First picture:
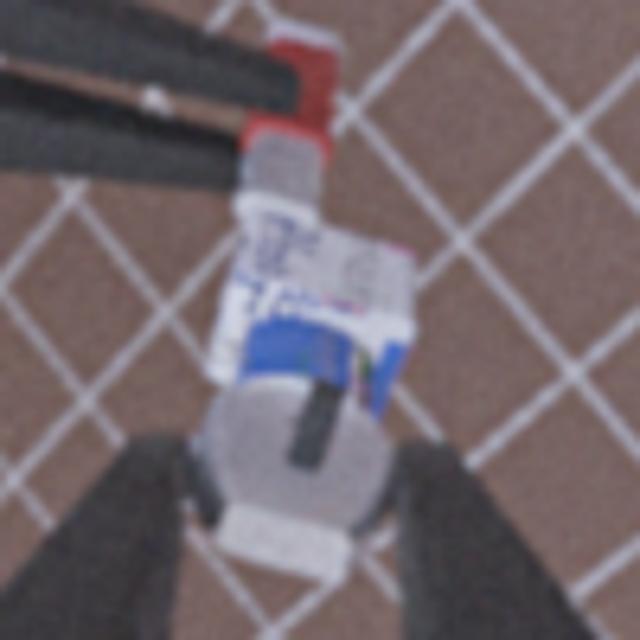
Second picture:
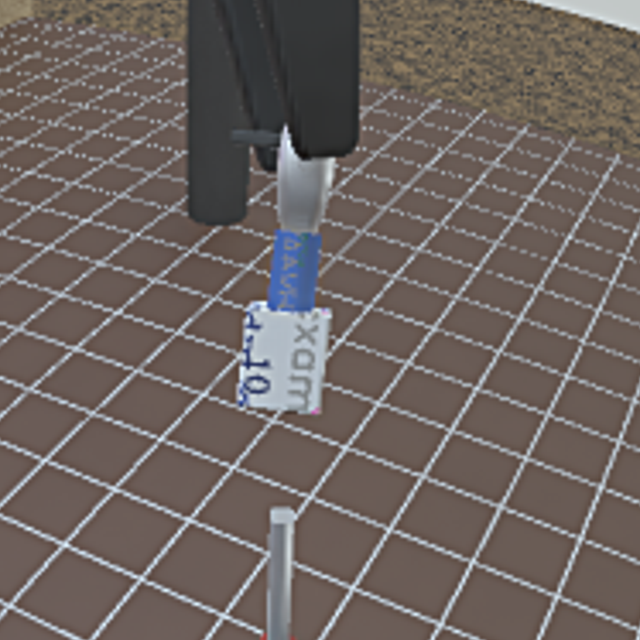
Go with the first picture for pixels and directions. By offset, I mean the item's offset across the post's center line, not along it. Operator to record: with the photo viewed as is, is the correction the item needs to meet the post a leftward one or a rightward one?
Leftward
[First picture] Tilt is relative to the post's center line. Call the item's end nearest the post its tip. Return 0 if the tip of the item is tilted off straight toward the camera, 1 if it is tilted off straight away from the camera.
0
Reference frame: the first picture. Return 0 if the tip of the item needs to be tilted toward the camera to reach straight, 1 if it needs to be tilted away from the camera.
1
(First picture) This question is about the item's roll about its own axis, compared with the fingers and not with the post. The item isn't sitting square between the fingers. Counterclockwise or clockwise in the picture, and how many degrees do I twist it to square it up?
Counterclockwise, 15.0°
